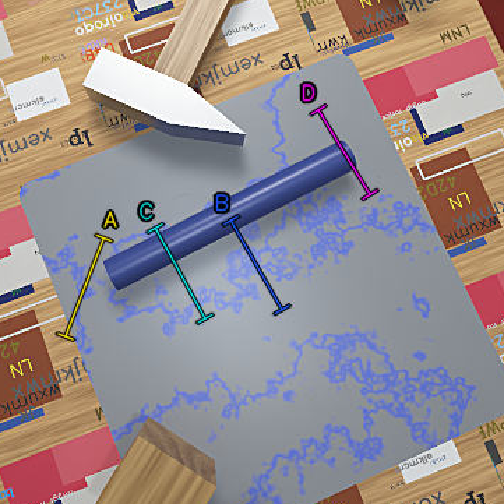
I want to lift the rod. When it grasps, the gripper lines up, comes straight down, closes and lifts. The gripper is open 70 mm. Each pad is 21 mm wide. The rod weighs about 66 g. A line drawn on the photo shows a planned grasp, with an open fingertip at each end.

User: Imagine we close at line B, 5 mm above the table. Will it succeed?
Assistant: No.
